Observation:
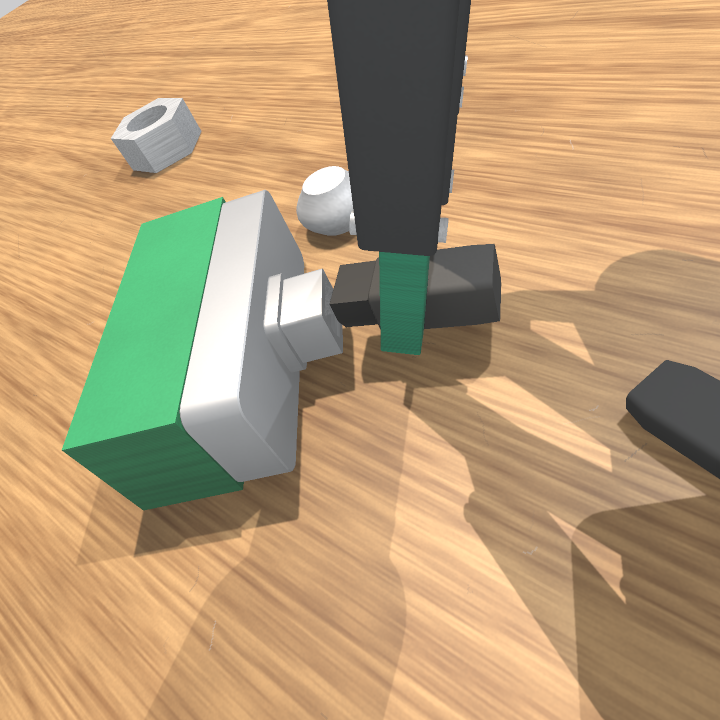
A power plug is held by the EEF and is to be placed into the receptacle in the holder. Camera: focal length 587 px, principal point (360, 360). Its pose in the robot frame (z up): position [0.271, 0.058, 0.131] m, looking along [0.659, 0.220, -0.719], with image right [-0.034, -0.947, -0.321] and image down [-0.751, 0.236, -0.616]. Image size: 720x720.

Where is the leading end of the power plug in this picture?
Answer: (341, 299)

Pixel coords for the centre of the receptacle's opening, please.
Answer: (332, 310)

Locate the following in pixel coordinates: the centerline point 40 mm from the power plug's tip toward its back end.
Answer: (477, 284)

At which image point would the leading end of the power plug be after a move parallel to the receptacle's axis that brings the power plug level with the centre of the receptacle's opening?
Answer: (328, 302)

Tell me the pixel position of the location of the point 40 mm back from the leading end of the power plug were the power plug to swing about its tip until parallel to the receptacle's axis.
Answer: (475, 262)

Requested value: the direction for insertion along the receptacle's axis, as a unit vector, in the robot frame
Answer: [0.00, 1.00, 0.00]

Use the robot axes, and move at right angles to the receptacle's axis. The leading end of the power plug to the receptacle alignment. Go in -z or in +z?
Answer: -z

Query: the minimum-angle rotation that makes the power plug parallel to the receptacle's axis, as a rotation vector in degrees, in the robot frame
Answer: [-1, 0, 12]

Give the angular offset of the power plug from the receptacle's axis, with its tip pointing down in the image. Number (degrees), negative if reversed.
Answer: -9

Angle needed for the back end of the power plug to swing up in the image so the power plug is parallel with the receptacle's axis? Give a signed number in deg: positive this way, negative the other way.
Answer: 9

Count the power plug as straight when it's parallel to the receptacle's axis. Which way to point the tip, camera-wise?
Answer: Toward the camera.

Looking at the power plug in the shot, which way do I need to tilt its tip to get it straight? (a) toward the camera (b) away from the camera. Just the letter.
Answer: a

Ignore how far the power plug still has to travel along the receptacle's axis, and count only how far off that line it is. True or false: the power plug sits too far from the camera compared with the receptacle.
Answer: False
